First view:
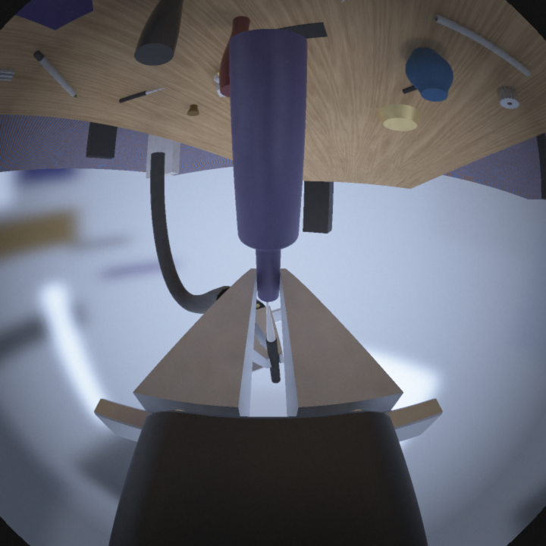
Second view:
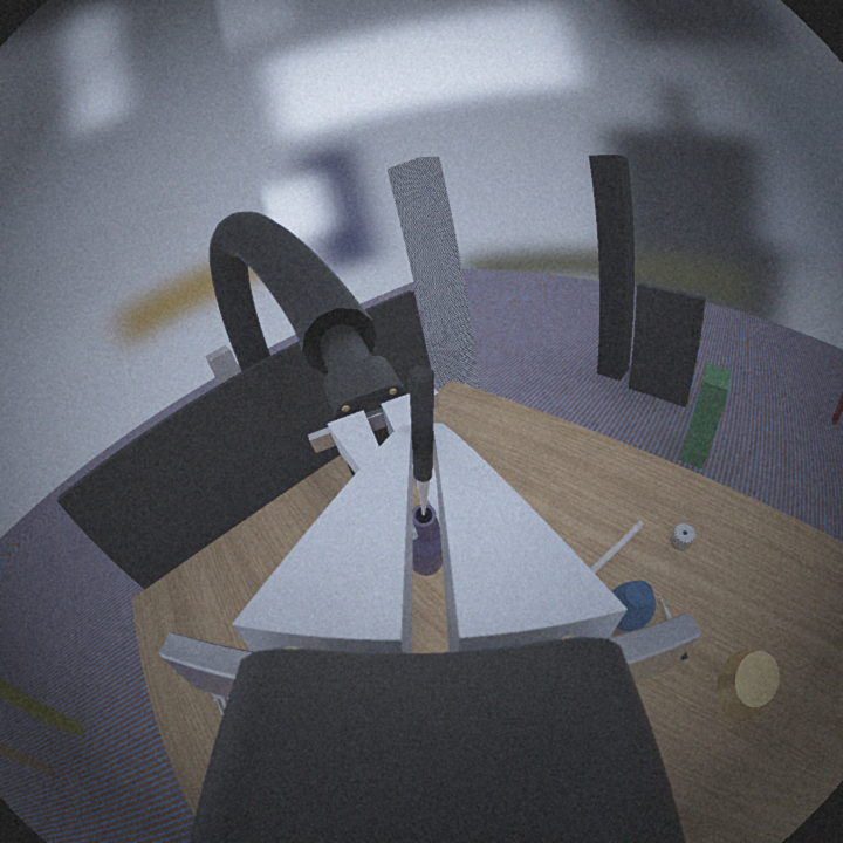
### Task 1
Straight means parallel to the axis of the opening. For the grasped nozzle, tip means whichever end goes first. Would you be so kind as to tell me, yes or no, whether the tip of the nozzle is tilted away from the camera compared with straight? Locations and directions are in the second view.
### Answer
No
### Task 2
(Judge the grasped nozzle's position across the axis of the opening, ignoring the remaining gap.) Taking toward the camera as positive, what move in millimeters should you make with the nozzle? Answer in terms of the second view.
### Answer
-2 mm
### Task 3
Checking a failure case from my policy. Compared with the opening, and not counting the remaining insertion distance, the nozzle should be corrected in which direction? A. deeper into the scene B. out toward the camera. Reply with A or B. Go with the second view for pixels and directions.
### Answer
A
